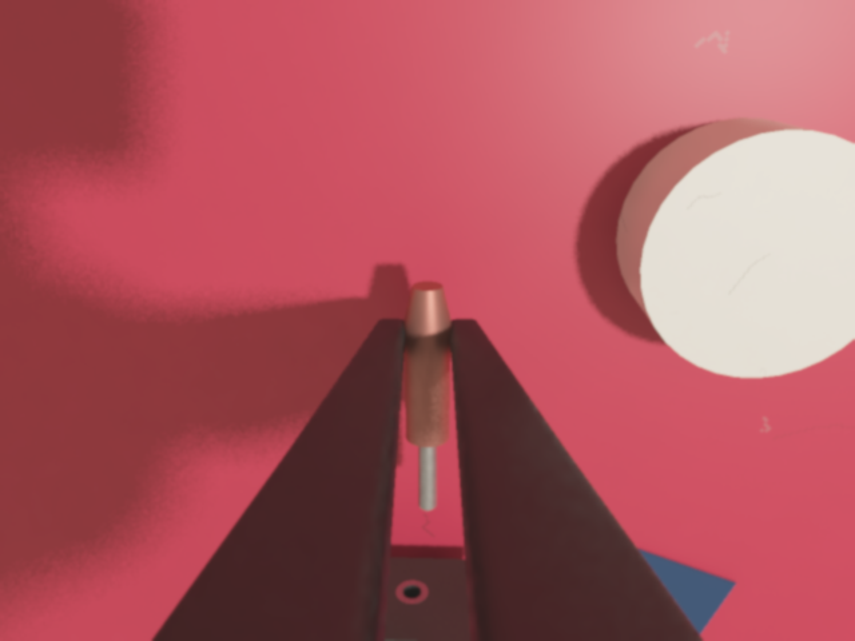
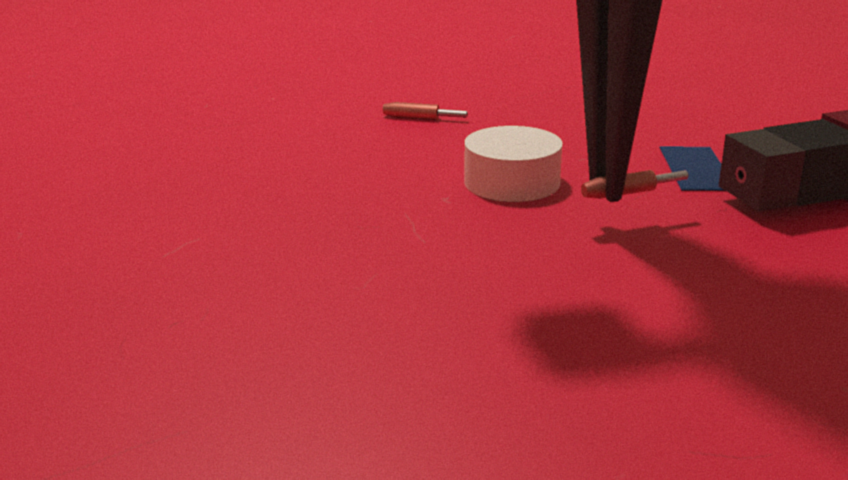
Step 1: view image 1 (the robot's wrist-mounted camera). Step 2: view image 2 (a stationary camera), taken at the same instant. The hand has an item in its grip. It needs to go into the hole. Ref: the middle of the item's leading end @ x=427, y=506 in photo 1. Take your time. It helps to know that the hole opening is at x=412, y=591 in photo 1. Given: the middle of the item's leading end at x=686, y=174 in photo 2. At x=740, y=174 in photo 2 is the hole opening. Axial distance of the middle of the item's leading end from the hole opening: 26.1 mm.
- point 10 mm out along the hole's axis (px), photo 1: x=411, y=558
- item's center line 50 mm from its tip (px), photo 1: x=427, y=292
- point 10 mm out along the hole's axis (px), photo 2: x=721, y=177
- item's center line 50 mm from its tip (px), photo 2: x=586, y=190
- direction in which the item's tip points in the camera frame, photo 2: [0.95, -0.15, 0.28]
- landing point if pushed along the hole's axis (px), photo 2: x=736, y=167
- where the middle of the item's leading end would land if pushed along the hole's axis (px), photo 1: x=427, y=599
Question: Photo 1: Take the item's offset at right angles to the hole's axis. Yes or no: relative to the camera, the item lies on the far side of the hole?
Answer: No
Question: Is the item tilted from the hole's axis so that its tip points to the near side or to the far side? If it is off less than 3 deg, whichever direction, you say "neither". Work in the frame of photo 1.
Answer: neither
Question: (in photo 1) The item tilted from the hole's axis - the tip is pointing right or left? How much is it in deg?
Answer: 0 deg
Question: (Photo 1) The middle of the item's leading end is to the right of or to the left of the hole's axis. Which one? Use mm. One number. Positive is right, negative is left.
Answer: +4
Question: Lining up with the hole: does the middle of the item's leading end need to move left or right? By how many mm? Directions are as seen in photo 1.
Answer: left, 4 mm
